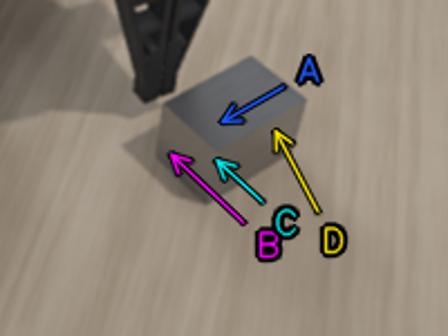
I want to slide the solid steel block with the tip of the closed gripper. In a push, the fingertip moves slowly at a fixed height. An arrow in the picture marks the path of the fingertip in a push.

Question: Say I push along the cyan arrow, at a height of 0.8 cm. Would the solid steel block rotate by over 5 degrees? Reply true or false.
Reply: true
